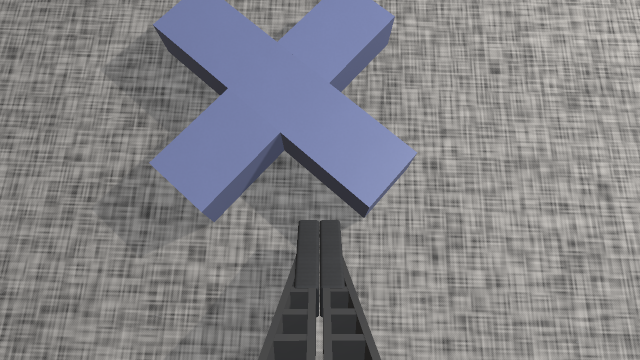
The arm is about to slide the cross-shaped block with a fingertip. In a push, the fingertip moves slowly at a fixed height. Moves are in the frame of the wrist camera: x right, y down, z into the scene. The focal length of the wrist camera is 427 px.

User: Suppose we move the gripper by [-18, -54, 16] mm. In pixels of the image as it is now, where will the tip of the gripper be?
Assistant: [275, 95]

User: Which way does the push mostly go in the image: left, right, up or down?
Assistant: up

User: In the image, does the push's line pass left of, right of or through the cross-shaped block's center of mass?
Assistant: Through it

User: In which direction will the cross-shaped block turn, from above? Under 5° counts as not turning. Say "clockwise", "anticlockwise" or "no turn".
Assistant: no turn

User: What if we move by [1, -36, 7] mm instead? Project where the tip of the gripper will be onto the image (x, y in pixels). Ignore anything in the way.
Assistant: [321, 138]

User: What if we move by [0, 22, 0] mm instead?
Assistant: [319, 293]
